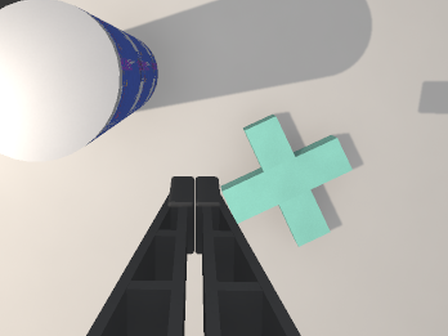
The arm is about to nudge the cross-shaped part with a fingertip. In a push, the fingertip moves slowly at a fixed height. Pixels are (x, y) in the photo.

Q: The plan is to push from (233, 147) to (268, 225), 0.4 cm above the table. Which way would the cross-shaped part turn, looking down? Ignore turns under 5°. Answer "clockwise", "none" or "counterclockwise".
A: counterclockwise

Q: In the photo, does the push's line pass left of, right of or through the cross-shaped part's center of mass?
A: Left of it

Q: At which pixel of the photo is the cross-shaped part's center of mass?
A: (285, 178)
